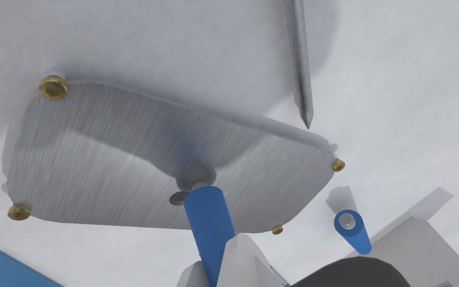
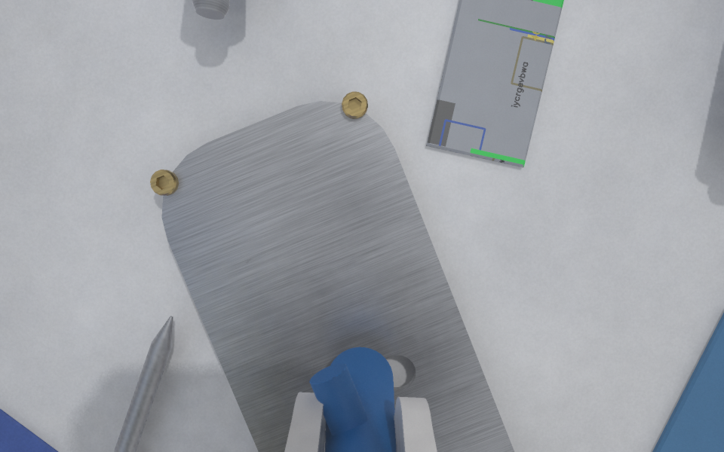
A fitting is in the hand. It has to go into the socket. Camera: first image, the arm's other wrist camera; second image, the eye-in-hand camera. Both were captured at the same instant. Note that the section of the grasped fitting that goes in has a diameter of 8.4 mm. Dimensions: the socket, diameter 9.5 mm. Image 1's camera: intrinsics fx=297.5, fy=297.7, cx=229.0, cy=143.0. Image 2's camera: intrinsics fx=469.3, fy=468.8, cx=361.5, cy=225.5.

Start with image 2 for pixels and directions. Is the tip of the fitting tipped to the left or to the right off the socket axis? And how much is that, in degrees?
0°
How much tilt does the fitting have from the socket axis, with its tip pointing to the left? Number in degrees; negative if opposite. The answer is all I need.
0
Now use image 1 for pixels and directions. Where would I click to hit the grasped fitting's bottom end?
[199, 187]
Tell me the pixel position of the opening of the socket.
[180, 198]
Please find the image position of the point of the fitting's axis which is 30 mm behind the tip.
[219, 251]
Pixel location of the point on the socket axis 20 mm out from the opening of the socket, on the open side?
[190, 239]
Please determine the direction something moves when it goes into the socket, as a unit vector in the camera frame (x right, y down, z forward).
[-0.31, -0.65, 0.70]
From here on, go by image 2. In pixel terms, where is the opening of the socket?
[397, 372]
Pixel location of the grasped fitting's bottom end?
[360, 369]
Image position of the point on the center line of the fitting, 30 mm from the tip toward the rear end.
[360, 424]
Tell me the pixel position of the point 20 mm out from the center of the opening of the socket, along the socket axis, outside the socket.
[405, 406]
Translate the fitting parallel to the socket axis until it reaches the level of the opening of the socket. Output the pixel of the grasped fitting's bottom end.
[360, 368]
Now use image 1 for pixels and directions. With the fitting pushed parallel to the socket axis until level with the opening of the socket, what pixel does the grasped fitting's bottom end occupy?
[199, 186]
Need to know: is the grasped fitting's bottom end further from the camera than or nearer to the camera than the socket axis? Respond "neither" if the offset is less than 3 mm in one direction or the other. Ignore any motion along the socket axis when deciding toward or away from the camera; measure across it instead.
nearer
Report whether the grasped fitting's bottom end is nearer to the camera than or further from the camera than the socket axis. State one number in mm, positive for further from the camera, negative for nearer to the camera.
-4.3
